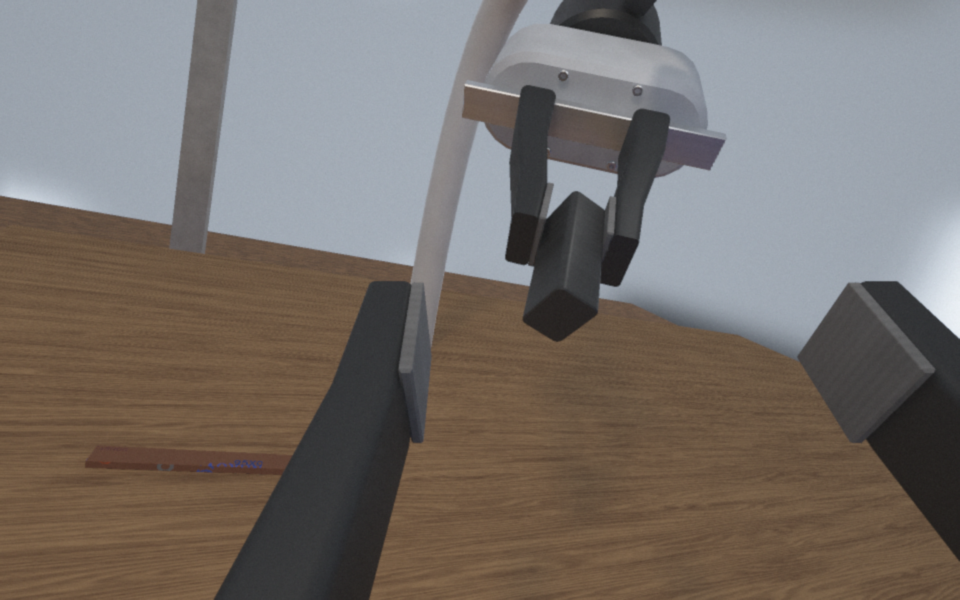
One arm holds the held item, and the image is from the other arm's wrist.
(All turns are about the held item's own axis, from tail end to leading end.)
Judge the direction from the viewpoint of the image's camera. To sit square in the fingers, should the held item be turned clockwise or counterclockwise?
counterclockwise
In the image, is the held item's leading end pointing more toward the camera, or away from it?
toward
